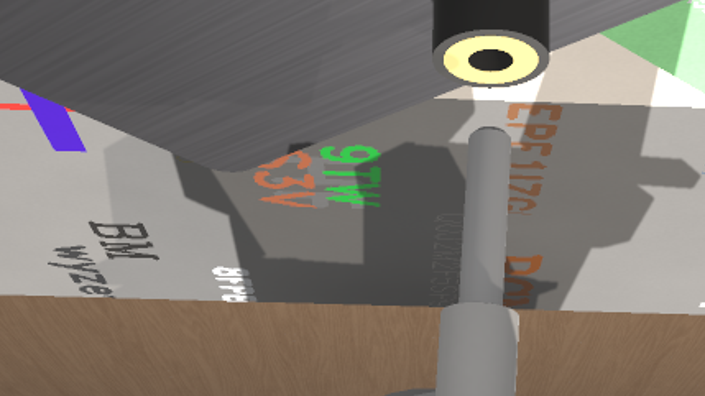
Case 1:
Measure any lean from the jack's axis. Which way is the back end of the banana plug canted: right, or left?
It's canted left.
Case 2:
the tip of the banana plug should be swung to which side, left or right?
left
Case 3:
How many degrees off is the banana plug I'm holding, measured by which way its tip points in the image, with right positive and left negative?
3°
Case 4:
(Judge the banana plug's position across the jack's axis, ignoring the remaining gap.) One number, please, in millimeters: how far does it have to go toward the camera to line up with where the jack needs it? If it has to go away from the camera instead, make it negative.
-2.2 mm
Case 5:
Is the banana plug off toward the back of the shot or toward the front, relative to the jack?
Toward the front
